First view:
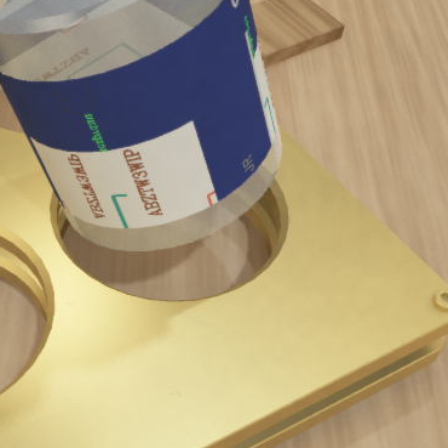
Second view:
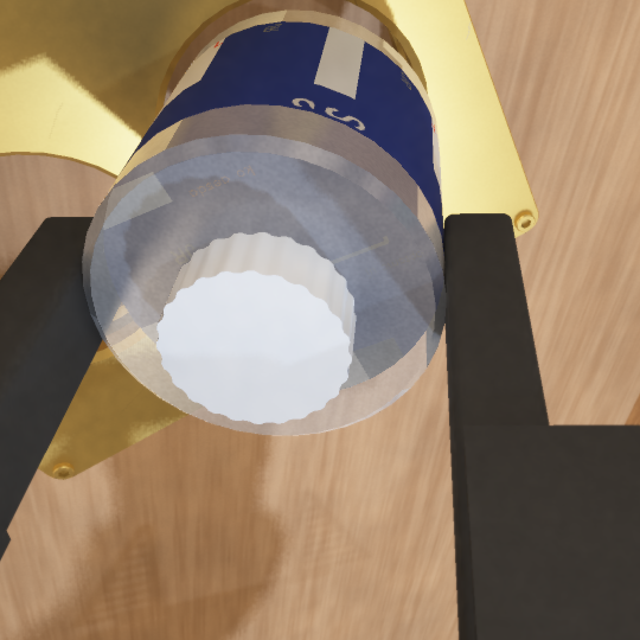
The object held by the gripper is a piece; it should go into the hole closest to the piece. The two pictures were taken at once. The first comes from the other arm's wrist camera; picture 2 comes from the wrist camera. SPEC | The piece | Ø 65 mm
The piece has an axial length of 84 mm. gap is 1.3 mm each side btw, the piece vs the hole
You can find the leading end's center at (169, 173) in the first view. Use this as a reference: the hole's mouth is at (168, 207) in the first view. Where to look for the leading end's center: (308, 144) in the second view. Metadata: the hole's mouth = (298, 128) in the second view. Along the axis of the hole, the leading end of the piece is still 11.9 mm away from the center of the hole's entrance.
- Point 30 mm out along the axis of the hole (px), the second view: (326, 190)
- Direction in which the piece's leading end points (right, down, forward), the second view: [0.00, -0.62, 0.79]
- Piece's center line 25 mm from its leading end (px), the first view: (145, 105)
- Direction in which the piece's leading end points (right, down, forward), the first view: [0.35, 0.66, 0.67]
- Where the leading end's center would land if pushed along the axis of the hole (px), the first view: (166, 202)
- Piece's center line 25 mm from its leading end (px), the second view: (296, 190)
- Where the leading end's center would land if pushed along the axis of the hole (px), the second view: (297, 121)
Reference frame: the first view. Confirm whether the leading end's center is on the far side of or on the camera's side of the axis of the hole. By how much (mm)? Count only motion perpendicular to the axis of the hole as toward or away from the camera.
2 mm to the far side
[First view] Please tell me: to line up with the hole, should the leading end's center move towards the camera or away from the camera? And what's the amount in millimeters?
2 mm towards
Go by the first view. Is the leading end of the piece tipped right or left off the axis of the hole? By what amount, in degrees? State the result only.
19.5° right
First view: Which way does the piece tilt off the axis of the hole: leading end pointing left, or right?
Right
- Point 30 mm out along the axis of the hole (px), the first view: (175, 130)
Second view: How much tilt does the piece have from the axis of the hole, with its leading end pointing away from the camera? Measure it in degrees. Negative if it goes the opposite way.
12.1
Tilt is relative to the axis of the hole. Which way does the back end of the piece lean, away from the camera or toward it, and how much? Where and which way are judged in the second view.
Toward the camera, 12.1 degrees.
